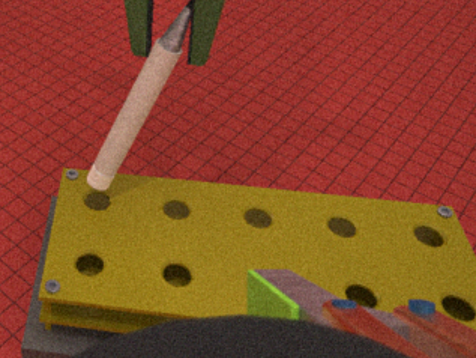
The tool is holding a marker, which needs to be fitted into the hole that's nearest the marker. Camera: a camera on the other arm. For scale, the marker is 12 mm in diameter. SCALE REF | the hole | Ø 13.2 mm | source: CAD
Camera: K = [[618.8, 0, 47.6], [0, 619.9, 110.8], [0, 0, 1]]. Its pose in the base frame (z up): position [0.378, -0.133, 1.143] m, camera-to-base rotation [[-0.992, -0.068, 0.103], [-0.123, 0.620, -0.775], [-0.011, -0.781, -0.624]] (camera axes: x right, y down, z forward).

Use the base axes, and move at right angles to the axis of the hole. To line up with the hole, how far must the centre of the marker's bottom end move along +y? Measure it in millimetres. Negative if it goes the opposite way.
1

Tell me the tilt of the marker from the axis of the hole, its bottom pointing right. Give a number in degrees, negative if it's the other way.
-19

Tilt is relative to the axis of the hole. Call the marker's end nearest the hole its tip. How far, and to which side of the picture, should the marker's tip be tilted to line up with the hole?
19° to the right

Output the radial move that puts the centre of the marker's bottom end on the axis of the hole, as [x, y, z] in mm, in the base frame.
[-0.8, 1.0, 0.0]

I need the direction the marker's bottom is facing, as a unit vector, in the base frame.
[0.32, 0.07, -0.94]

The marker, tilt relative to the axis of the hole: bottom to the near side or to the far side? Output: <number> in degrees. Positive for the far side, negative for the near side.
-4

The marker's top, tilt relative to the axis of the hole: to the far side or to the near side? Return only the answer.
Far side
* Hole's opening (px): (97, 199)
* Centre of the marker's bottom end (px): (97, 182)
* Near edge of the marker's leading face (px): (97, 189)
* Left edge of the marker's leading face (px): (87, 179)
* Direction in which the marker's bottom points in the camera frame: [-0.32, 0.76, 0.57]
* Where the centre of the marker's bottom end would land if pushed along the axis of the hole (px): (96, 198)
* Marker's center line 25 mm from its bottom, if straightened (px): (99, 145)
